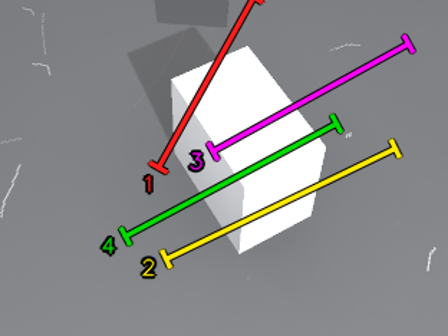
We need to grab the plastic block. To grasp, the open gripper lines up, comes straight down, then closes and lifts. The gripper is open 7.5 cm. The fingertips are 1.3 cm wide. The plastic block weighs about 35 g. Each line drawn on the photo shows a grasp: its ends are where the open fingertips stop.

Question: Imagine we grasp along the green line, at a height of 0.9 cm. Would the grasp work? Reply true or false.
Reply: true
